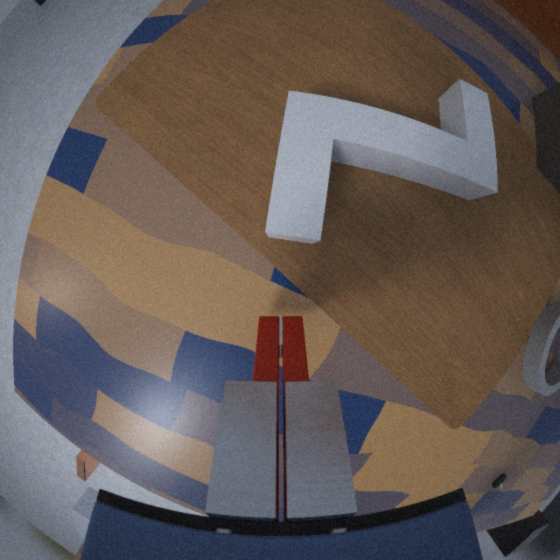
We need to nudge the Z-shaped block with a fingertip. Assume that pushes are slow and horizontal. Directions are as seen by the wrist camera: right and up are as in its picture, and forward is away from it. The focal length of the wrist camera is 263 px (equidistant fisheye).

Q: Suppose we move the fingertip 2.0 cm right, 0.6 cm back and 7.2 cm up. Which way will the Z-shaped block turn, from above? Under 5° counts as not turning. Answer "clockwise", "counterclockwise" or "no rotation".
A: clockwise
